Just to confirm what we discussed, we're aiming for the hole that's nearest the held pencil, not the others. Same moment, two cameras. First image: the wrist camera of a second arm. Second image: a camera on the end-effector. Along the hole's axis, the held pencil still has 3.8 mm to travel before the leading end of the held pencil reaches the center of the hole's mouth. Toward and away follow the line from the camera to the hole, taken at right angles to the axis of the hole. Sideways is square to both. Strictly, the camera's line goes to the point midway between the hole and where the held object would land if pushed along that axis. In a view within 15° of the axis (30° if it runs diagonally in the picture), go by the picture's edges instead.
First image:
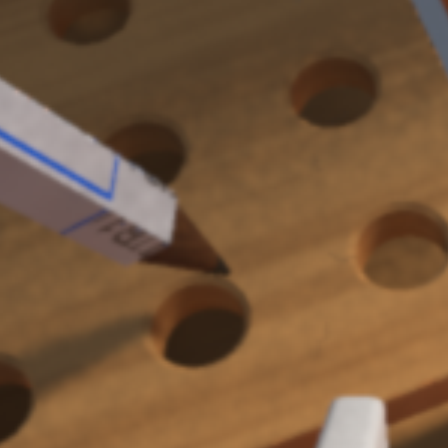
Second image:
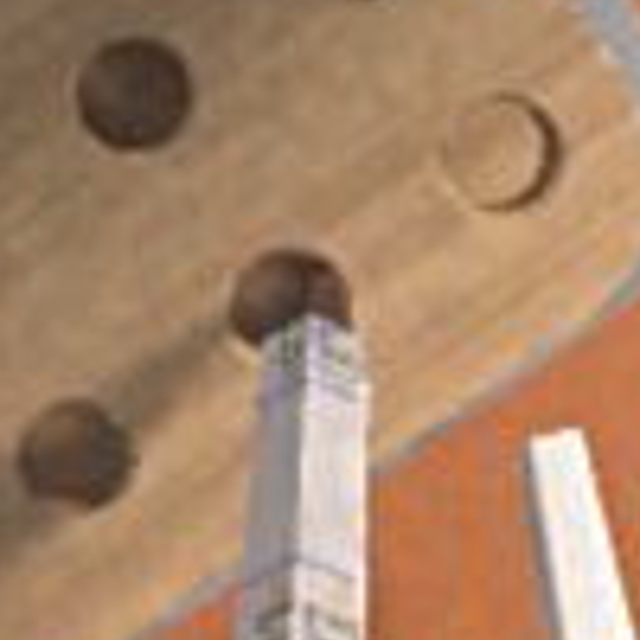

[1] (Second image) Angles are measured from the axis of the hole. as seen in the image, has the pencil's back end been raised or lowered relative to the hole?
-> it's been lowered.

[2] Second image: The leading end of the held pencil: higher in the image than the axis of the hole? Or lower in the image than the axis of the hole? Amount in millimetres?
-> 5 mm higher

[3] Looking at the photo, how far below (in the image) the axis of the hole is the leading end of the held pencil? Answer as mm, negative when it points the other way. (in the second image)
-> -5
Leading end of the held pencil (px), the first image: (226, 271)
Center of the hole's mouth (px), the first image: (196, 321)
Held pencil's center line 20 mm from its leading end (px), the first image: (147, 226)
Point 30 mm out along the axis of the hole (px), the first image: (132, 190)
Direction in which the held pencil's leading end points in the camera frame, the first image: [0.20, 0.26, 0.94]
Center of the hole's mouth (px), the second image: (287, 309)
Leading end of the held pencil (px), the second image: (320, 260)
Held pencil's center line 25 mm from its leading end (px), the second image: (314, 375)
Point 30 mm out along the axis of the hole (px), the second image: (328, 364)
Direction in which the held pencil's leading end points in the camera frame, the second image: [0.00, -0.56, 0.83]
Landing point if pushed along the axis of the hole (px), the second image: (315, 255)
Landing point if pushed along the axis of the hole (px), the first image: (233, 286)

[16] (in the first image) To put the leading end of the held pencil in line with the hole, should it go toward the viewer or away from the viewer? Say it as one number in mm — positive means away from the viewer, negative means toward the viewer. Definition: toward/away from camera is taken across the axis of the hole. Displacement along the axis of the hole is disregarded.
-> -2

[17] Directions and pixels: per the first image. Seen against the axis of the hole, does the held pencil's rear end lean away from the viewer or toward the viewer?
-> Toward

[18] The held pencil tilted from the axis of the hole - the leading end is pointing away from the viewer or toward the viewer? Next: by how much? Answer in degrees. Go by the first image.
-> 7 deg away
